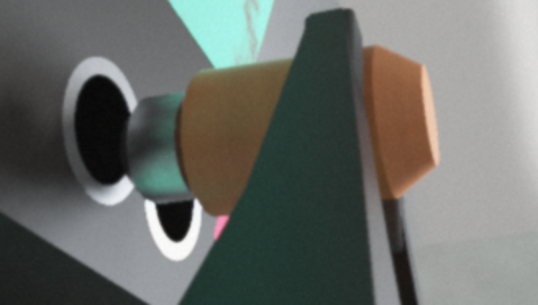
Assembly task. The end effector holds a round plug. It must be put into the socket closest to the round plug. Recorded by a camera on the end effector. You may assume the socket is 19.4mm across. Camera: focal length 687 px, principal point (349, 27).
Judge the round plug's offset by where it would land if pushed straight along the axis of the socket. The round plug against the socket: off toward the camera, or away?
away

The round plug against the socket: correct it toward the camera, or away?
toward the camera

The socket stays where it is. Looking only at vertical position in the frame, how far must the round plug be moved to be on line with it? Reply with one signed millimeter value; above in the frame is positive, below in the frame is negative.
+4.7 mm

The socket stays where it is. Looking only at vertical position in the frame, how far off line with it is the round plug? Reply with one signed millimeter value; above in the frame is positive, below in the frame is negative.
-4.7 mm

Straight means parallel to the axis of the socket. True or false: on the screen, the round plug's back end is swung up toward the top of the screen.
False

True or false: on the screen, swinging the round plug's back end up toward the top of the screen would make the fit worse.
False
